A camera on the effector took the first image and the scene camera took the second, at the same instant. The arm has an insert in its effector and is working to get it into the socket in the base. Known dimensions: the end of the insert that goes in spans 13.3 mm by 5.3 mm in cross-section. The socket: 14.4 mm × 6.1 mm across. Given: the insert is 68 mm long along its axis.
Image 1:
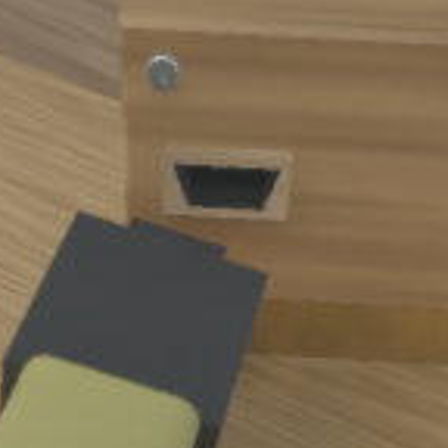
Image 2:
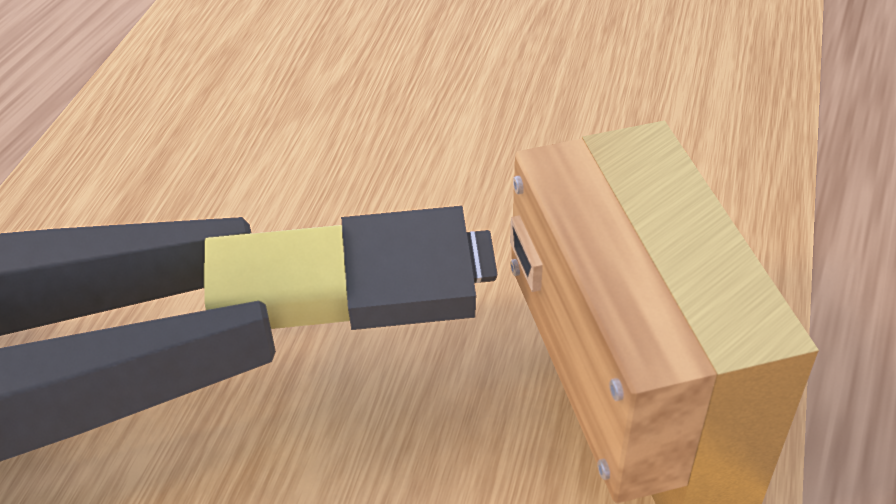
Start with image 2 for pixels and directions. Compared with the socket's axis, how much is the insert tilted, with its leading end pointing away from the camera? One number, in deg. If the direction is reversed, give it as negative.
-6
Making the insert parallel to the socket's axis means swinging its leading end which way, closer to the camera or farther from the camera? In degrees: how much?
6 degrees farther
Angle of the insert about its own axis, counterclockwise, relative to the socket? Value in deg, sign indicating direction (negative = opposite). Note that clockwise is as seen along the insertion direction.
-11
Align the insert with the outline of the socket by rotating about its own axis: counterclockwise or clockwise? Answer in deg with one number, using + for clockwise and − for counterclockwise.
-11
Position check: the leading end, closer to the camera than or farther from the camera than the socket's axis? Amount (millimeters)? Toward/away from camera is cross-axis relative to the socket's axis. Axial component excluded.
8.7 mm farther
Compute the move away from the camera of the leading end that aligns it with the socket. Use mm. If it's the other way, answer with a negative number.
-8.7
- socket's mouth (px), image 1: (226, 188)
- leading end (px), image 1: (177, 247)
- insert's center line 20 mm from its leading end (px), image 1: (140, 340)
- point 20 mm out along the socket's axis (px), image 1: (217, 279)
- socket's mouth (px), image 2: (521, 254)
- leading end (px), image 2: (493, 258)
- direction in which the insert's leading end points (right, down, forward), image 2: [0.99, -0.10, 0.06]
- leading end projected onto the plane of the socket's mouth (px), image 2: (512, 254)
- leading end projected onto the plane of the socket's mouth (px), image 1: (179, 227)
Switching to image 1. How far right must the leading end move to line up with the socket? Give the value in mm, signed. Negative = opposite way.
5.7
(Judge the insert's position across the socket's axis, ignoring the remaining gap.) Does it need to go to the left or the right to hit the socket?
right
